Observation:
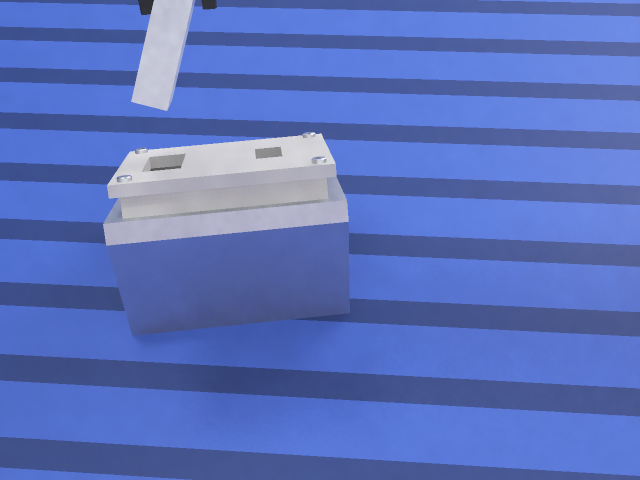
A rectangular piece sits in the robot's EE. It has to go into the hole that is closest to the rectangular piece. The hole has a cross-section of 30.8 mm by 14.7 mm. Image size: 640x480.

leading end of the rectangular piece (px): (152, 101)
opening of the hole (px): (164, 162)
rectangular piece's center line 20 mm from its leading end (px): (164, 48)
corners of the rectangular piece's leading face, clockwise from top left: (138, 91), (172, 100), (167, 110), (131, 101)
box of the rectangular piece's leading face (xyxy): [131, 91, 172, 110]
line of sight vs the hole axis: 80°
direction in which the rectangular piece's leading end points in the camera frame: [-0.26, 0.94, 0.23]
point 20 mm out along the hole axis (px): (157, 111)
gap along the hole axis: 25.1 mm
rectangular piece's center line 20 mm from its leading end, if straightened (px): (145, 46)
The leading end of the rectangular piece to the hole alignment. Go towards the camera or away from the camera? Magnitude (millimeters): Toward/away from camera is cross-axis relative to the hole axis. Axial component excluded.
9.4 mm away
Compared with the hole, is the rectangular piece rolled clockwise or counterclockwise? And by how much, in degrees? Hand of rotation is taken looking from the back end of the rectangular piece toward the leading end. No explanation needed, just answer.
1° counterclockwise
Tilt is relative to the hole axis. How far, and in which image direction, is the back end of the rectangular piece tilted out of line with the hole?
20° to the right
